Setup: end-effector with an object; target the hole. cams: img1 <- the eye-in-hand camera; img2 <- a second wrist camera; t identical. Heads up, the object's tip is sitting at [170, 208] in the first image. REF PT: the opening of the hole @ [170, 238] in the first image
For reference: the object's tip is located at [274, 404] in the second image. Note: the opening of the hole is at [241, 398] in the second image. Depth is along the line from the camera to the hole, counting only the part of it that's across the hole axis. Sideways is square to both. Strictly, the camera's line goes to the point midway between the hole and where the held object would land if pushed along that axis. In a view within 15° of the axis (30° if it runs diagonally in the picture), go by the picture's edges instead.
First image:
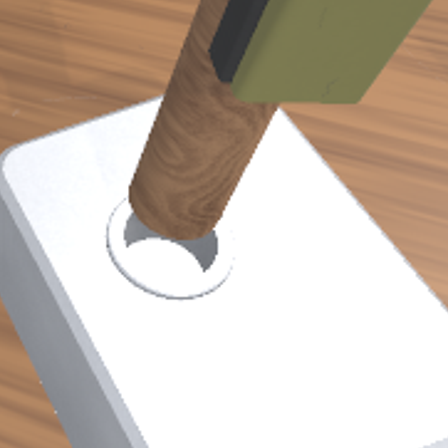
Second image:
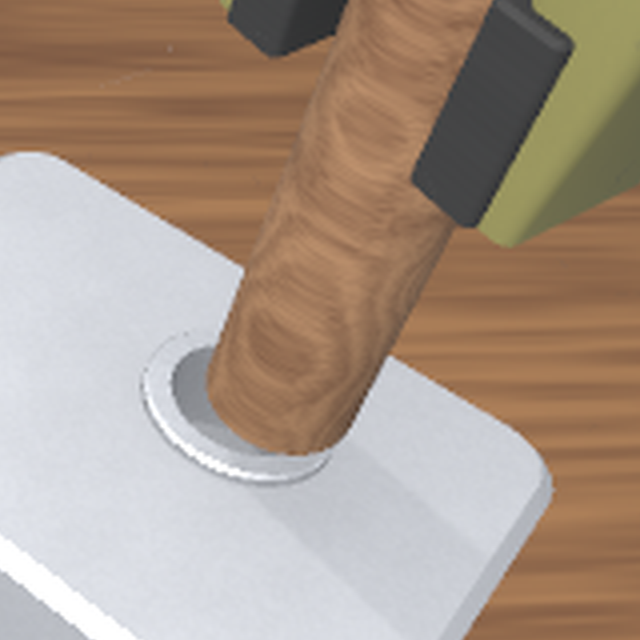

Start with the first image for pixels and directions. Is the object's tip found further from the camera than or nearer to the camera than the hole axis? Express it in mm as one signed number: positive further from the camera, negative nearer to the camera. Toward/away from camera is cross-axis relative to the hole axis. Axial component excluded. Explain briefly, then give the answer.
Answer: The first image: lower end at [170, 208], hole at [170, 238]
The second image: lower end at [274, 404], hole at [241, 398]
Let g be the gap along the axis, d the offset away from the first image's camera, and s the offset to the right in the first image
s ≈ -1.3 mm
In the first image it looks 5.2 mm out along the axis: 0.53 g + 0.85 d + 0.01 s = 5.2
In the second image it looks 1.0 mm out along the axis: 0.71 g - 0.57 d - 0.41 s = 1.0
Solving: g = 3.7 mm, d = 3.8 mm
So: 3.8
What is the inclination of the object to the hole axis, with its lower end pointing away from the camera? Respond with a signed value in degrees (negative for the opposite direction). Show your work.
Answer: Lower end at [170, 208]
30 mm back along its center line: [220, 98]
If it were straight, that would be at [199, 104]
The difference has a component of 12.8 px further from the camera
At about 4.98 px/mm, that's 12.8 / 4.98 = 2.6 mm
Its top leans asin(2.6 / 30) = 5° that way, so its lower end points nearer to the camera
So: -5
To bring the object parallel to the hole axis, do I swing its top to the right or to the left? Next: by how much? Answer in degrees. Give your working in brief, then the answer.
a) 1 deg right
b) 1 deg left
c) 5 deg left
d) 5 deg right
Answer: Lower end at [170, 208]
30 mm back along its center line: [220, 98]
If it were straight, that would be at [199, 104]
The difference has a component of 18.3 px to the right
At about 6.95 px/mm, that's 18.3 / 6.95 = 2.6 mm
Its top leans asin(2.6 / 30) = 5° that way, so its lower end points to the left
So: c
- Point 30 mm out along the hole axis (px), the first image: [199, 140]
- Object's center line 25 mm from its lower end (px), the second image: [339, 259]
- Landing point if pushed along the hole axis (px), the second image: [264, 425]
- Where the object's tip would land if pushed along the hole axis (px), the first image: [167, 219]
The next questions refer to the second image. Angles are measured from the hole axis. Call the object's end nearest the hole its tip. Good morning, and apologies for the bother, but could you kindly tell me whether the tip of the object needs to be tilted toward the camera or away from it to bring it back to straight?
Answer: Toward
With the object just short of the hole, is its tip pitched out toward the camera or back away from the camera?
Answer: Back away from the camera
